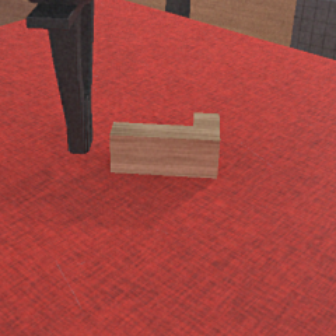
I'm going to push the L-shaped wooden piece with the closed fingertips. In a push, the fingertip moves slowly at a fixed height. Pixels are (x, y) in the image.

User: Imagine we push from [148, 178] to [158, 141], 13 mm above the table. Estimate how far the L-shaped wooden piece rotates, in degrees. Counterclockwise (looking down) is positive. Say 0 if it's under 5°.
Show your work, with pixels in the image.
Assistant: In the image, it goes mostly up.
The center of mass is at [173, 147].
The push's line passes left of the center of mass.
Pushing up, left of the center of mass, turns it clockwise.
Answer: -47
